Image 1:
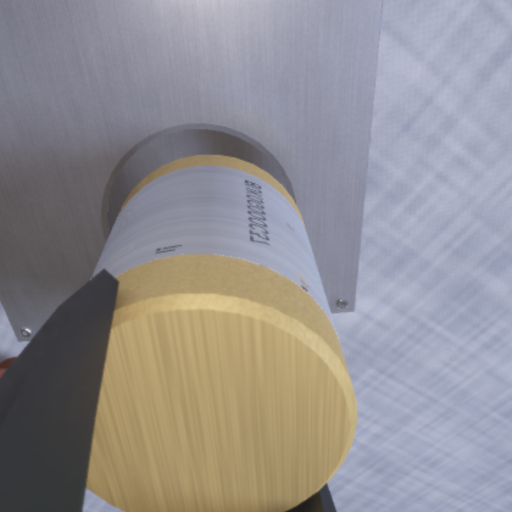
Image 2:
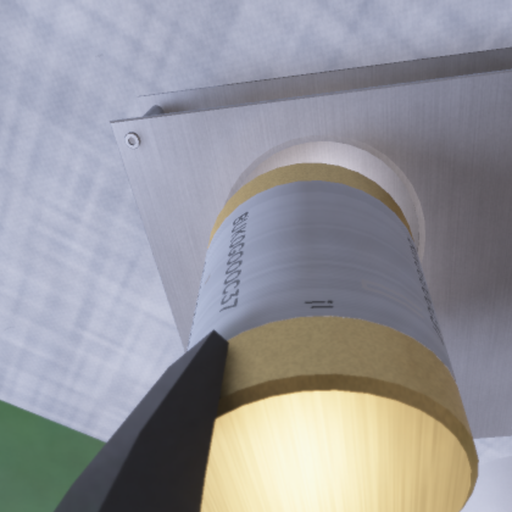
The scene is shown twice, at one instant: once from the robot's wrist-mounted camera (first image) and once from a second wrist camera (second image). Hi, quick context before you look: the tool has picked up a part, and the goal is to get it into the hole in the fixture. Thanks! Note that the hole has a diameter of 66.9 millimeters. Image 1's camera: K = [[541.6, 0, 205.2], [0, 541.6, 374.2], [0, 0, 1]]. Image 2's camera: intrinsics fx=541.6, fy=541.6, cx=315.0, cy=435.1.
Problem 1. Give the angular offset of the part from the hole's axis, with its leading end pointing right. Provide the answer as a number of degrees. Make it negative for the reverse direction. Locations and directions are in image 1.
1.8
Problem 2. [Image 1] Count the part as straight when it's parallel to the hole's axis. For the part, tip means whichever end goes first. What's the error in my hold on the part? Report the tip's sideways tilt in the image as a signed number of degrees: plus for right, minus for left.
1.8°
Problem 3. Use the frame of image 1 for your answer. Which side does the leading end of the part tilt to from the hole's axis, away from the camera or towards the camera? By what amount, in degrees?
5.3° away
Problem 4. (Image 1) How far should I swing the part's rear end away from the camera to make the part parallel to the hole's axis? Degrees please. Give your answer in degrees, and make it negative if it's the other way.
5.3
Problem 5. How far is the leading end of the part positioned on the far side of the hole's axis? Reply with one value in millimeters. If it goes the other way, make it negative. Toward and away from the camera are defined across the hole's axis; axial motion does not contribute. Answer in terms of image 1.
1
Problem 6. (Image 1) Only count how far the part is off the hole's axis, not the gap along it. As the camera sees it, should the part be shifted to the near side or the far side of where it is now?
the near side
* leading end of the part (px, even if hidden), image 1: (209, 252)
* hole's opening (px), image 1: (199, 225)
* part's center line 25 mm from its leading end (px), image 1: (207, 287)
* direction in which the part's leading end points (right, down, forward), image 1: [0.03, -0.60, 0.80]
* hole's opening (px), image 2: (322, 248)
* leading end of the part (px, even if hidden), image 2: (311, 266)
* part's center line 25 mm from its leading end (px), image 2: (313, 312)
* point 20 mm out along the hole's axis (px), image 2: (322, 275)
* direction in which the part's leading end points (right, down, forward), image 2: [-0.03, -0.74, 0.67]
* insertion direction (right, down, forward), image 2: [0.00, -0.68, 0.74]
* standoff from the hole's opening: 17 mm
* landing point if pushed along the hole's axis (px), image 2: (311, 244)
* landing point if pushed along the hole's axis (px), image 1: (209, 229)
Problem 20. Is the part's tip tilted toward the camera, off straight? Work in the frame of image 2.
Yes.
